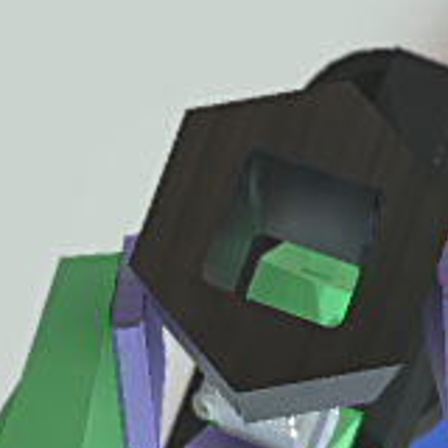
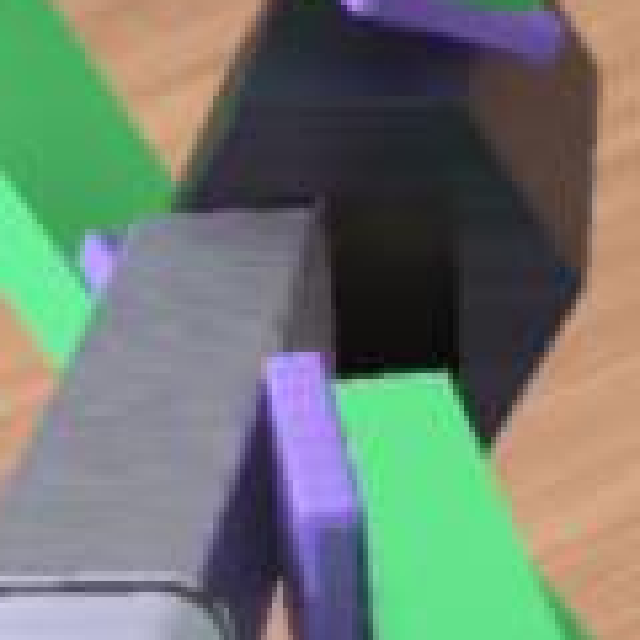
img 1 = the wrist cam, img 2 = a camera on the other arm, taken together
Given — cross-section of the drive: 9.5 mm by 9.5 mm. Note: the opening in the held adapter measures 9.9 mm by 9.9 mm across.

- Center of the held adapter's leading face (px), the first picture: (290, 303)
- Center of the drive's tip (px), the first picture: (266, 366)
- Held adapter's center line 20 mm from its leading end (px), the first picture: (291, 274)
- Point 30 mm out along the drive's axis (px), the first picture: (257, 327)
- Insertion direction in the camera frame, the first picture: [0.02, 0.14, 0.99]
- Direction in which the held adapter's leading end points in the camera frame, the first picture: [0.00, 0.12, 0.99]
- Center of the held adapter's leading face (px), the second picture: (357, 291)
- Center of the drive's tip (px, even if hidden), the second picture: (238, 295)
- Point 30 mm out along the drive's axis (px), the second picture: (300, 137)
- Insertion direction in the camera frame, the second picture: [-0.17, 0.34, -0.93]
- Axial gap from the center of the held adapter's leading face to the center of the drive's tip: 0 mm
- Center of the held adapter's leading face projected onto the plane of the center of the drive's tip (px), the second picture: (356, 293)
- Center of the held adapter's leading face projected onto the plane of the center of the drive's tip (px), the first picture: (290, 303)

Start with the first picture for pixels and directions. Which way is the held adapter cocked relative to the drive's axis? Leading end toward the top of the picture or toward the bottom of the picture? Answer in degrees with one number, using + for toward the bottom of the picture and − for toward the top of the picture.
-1

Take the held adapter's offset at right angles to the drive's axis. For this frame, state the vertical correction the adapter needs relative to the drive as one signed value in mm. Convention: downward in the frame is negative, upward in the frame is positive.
-5 mm

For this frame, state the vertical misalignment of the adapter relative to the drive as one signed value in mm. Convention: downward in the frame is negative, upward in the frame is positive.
+5 mm

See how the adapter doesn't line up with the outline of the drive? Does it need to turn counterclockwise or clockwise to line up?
clockwise

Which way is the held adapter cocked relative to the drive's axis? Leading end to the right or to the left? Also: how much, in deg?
1 degree left

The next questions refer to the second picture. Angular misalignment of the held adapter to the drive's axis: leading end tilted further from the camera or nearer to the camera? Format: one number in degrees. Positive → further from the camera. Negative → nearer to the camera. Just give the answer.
+1
